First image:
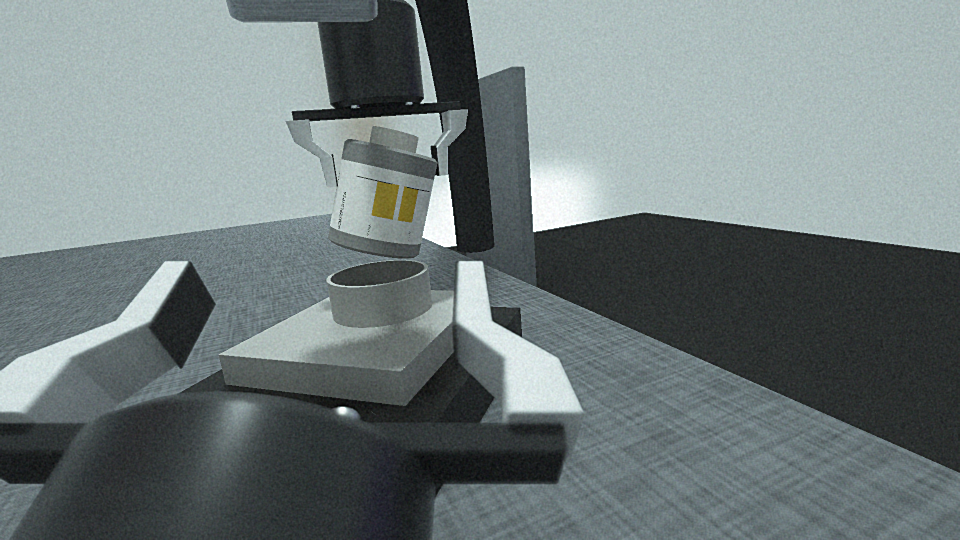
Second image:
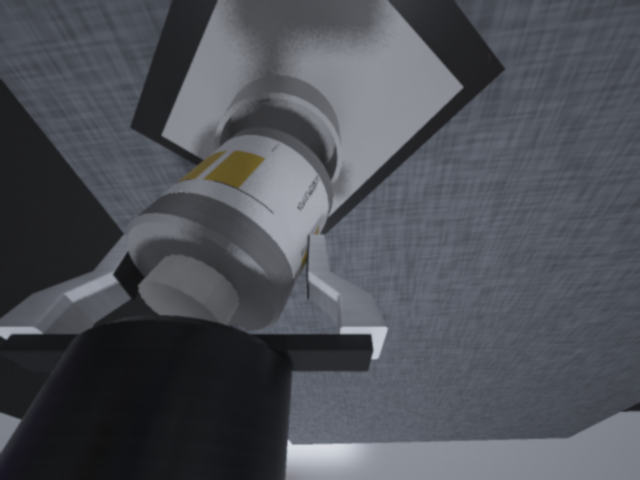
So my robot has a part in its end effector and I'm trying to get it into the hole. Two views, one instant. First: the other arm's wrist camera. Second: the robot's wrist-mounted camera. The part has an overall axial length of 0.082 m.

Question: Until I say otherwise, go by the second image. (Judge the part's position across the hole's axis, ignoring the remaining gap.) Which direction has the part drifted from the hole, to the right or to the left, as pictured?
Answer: It has drifted to the right.
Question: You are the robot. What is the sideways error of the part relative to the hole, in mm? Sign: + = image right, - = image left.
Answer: +1.4 mm
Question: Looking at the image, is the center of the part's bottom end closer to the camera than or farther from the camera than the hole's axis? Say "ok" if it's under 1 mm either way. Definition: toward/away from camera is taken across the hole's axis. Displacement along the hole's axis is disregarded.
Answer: Farther
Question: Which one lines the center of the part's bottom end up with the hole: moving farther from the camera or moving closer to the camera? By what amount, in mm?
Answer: Closer, 5.6 mm
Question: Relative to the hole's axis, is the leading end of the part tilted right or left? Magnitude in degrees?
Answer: Right, 18°
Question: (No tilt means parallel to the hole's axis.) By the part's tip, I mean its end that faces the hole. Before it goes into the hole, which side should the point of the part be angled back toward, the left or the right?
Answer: It should be angled back toward the left.
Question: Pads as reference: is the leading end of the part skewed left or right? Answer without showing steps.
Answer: Right
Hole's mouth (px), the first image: (378, 272)
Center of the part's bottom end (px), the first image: (374, 247)
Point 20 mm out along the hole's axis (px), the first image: (374, 244)
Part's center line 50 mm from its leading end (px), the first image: (387, 178)
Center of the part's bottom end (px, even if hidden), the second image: (277, 184)
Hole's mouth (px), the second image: (279, 159)
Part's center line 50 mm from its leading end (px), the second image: (228, 248)
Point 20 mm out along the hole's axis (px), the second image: (275, 179)
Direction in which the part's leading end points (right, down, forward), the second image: [0.31, -0.66, 0.68]
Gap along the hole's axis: 16.6 mm
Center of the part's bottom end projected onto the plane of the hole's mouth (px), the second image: (280, 168)
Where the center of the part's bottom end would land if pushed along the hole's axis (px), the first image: (377, 270)
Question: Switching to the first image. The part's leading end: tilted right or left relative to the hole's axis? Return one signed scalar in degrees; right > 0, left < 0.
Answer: -18
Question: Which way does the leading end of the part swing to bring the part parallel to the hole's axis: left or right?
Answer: Right
